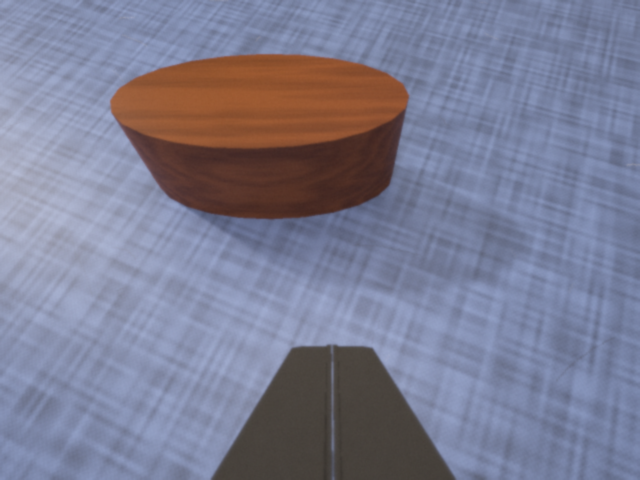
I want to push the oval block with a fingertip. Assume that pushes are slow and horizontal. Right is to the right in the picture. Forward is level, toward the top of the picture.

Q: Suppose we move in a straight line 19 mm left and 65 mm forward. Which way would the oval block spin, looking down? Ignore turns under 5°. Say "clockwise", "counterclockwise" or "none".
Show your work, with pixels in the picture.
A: The push goes from (332, 354) to (263, 121).
In the picture, it goes mostly up.
The center of mass is at (267, 141). Projected to the push's height, it's at (261, 112).
The push's line passes through the center of mass.
Pushing up, through the center of mass, slides it with almost no turn.
Answer: none

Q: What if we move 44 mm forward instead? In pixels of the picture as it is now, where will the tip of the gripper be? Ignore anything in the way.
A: (330, 184)

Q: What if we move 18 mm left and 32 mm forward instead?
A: (255, 222)
